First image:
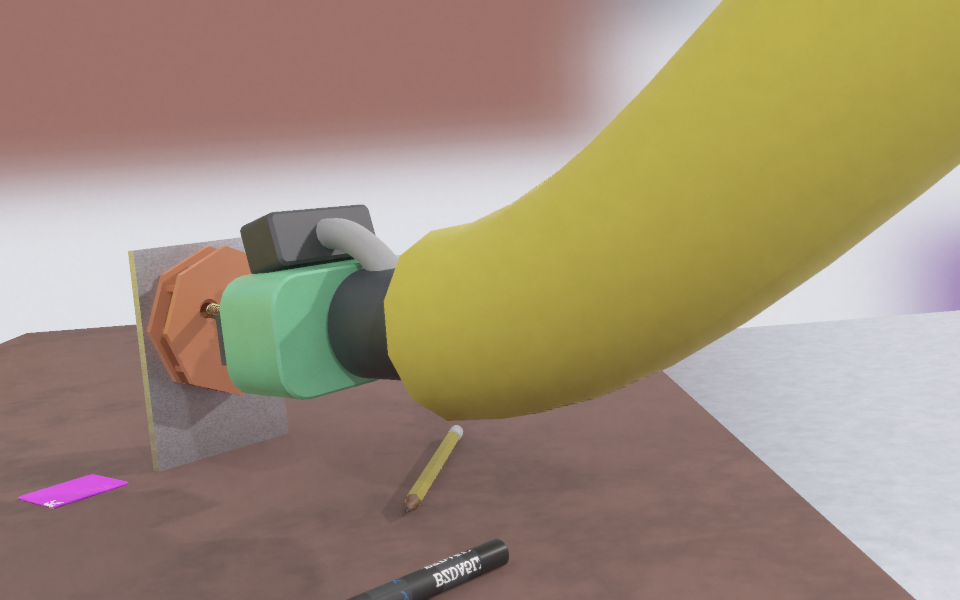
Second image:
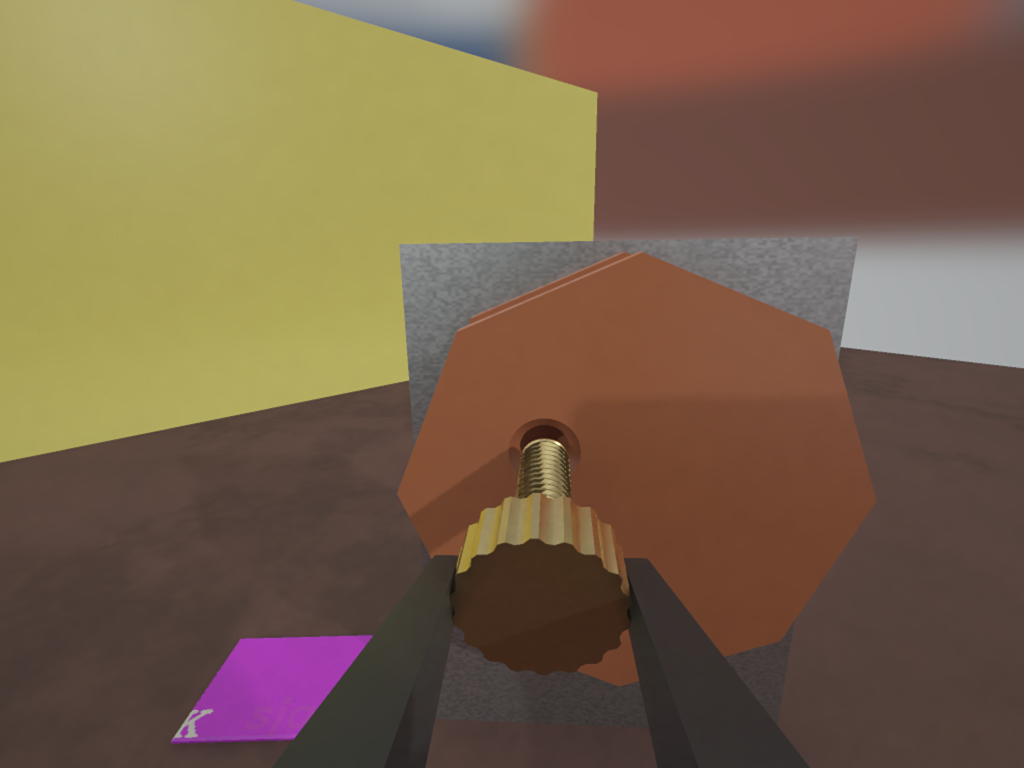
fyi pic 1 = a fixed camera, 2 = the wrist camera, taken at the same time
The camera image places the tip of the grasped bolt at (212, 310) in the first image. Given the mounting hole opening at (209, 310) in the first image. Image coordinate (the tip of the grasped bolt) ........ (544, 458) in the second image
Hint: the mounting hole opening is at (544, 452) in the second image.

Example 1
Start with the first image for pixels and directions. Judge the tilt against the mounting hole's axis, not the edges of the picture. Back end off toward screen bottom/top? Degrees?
Toward screen bottom, 8°
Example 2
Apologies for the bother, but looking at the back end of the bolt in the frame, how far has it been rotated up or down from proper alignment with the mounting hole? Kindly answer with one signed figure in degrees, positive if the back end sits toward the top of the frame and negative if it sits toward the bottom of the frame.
-8°
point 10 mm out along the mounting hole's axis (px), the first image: (220, 311)
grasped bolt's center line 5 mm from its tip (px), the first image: (217, 312)
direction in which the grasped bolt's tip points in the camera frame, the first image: [-0.73, -0.16, 0.67]
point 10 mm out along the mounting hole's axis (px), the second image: (544, 479)
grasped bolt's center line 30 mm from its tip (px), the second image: (539, 609)
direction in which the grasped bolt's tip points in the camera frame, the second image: [0.08, -0.39, 0.92]
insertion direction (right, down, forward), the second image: [0.06, -0.26, 0.96]
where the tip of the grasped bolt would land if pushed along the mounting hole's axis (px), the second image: (544, 452)
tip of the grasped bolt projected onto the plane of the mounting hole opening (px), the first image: (209, 310)
